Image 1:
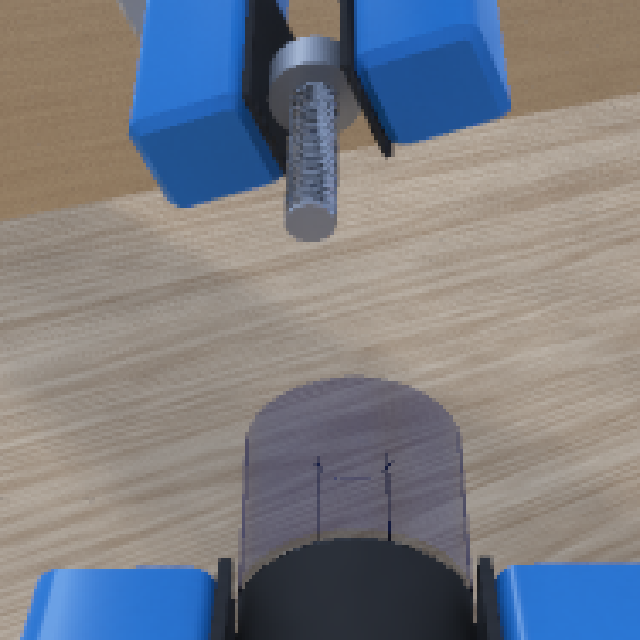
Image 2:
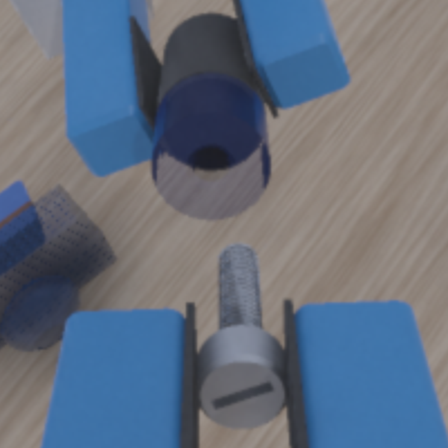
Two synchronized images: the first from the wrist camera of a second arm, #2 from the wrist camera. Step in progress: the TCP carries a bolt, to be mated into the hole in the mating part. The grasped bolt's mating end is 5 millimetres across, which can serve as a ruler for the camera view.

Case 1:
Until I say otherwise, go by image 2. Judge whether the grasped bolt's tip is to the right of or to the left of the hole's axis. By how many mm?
Right, 3 mm
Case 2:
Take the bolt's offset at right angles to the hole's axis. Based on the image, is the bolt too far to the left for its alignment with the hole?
No
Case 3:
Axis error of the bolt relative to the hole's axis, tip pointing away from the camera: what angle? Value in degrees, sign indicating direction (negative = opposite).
-2
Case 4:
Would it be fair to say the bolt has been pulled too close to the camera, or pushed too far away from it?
pulled
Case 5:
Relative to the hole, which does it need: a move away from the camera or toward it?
away
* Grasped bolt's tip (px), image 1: x=310, y=223
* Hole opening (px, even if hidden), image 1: x=353, y=449
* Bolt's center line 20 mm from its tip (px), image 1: x=315, y=91
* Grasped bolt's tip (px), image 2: x=238, y=259
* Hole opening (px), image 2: x=211, y=167
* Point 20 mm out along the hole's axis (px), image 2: x=210, y=243
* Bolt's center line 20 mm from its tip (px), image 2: x=241, y=372
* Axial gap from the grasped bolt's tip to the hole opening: 26 mm
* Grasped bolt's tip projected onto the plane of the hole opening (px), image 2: x=234, y=158
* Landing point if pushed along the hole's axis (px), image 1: x=307, y=450
